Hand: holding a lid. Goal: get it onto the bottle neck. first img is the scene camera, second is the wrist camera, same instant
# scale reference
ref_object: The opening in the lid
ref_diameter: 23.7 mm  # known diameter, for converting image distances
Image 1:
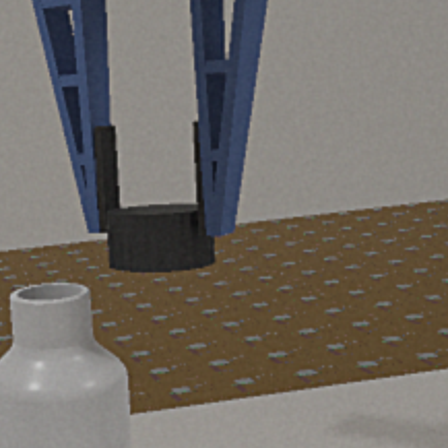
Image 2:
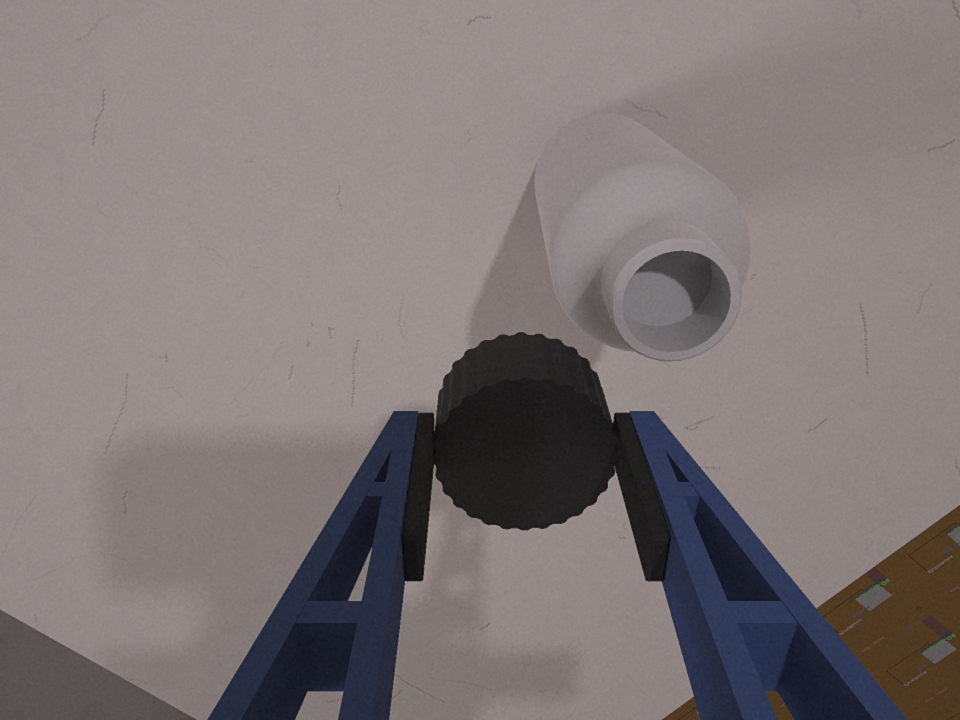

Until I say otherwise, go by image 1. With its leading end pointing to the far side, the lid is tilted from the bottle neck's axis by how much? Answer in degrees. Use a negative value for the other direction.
-4
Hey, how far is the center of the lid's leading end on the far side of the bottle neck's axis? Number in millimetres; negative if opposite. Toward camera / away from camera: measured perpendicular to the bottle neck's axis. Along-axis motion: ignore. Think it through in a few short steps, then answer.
Image 1: leading end at (161, 264), bottle neck at (49, 292)
Image 2: leading end at (520, 407), bottle neck at (676, 302)
Let g be the gap along the axis, d the offset away from image 1's camera, and s the offset to the right in image 1
s ≈ 30.9 mm
In image 1 it looks 5.2 mm out along the axis: 0.97 g + 0.23 d - 0.01 s = 5.2
In image 2 it looks 1.6 mm out along the axis: 0.4 g + 0.92 d = 1.6
Solving: g = 5.9 mm, d = -0.8 mm
So: -0.8
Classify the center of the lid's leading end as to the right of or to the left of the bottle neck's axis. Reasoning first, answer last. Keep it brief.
Leading end at (161, 264), bottle neck at (49, 292)
Gap along the axis ≈ 6.0 mm
Pushed straight on, it lands at (163, 285)
Its miss has a component of 113.8 px right
Scale that way ≈ 3.69 px/mm
Offset = 113.8 / 3.69 = 30.8 mm
So: Right
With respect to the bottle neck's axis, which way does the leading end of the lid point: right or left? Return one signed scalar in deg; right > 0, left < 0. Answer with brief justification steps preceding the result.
Leading end at (161, 264)
10 mm back along its center line: (159, 227)
If it were straight, that would be at (159, 227)
The difference has a component of 0.4 px right
At about 3.76 px/mm, that's 0.4 / 3.76 = 0.1 mm
Its tail end leans asin(0.1 / 10) = 1° that way, so its leading end points left
So: -1
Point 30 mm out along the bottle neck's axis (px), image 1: (40, 184)
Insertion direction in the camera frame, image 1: [0.08, 0.99, 0.14]
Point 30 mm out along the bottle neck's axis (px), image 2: (725, 381)
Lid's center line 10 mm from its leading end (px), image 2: (523, 440)
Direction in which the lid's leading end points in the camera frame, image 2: [0.00, -0.47, 0.88]
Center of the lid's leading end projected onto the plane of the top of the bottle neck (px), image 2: (519, 391)
